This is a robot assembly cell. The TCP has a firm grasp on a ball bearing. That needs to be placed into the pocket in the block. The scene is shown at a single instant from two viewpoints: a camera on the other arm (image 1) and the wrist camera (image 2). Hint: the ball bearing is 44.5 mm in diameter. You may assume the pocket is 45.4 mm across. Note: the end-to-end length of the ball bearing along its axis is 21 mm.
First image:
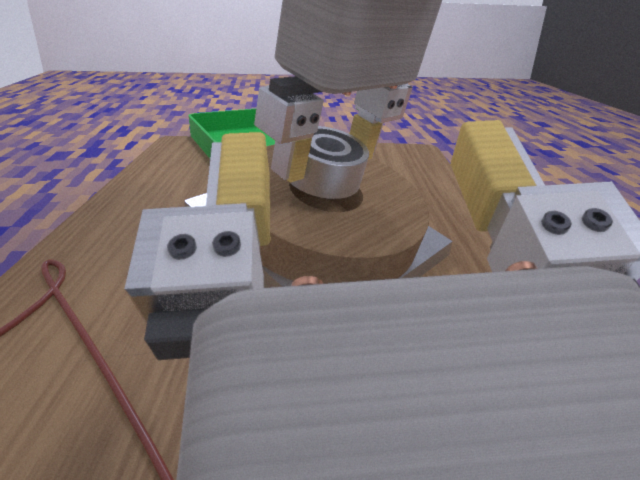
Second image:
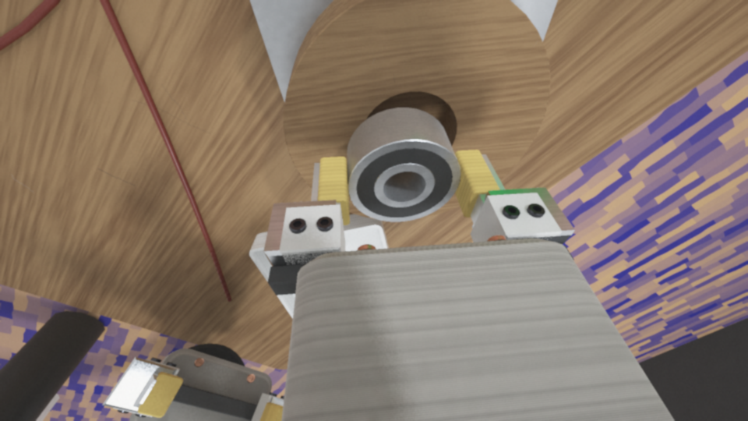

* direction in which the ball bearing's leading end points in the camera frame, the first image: [-0.21, 0.79, 0.58]
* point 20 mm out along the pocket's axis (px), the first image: (333, 160)
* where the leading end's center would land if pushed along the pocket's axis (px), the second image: (394, 139)
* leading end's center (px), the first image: (322, 176)
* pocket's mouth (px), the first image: (326, 189)
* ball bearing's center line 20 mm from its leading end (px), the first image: (329, 145)
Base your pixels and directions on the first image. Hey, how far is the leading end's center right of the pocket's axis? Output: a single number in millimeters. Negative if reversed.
-4.3
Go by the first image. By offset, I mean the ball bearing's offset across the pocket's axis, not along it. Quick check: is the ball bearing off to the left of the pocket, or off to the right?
It's off to the left.
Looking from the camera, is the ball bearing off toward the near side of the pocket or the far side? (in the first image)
Near side
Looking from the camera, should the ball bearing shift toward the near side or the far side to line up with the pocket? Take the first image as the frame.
Far side
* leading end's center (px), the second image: (397, 154)
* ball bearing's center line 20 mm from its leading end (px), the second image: (404, 186)
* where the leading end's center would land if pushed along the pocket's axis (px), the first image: (318, 192)
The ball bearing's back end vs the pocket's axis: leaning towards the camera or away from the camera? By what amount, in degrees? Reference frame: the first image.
0°
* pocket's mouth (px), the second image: (408, 138)
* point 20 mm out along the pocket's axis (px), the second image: (416, 166)
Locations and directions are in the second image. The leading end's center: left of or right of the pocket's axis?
left
